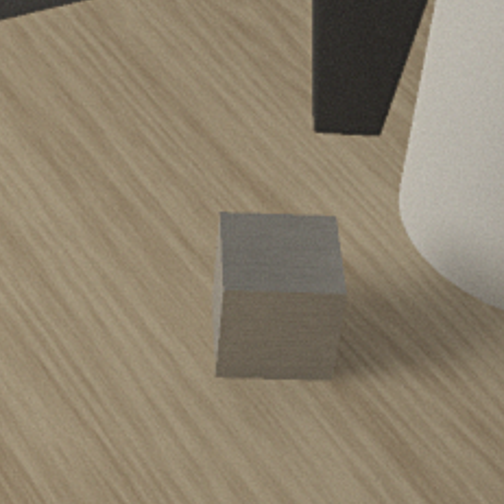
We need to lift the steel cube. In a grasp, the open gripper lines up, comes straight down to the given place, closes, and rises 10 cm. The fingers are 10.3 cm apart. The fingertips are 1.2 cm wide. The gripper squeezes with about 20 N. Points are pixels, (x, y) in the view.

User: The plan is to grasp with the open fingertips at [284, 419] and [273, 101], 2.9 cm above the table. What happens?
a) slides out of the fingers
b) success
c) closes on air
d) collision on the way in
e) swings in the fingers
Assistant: c
